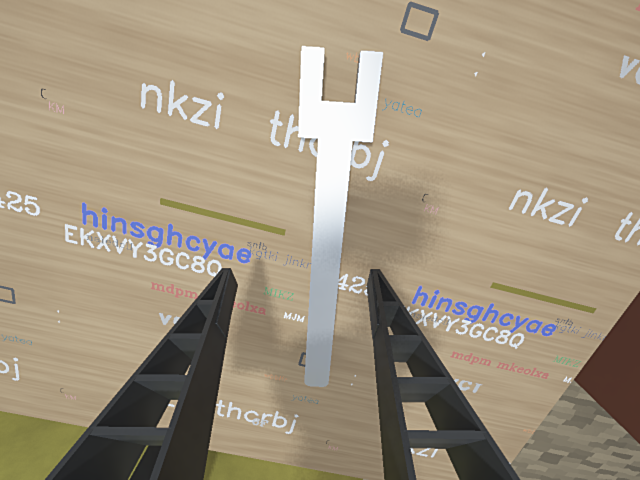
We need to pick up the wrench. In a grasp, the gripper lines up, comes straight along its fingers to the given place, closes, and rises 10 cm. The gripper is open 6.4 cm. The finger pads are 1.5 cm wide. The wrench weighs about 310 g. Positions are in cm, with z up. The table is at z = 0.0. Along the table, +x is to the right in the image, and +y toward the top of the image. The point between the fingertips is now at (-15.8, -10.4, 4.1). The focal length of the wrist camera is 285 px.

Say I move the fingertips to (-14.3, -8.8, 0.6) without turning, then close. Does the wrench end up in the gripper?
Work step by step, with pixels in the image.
Open fingertips: (275, 224) and (387, 225)
Their height above the table: 0.6 cm
Way in: clear.
The fingers overlap it by 0.8 cm from their tips.
Width at the pads: 1.7 cm
Once gripped, the pads press on it head-on.
Weight: about 310 g
Center of mass: (327, 235)
The pads can hold that.
Answer: Yes

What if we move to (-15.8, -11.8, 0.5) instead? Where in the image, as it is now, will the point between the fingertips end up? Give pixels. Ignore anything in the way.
(306, 270)

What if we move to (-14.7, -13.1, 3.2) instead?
(323, 314)

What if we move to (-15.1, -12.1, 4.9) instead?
(316, 316)
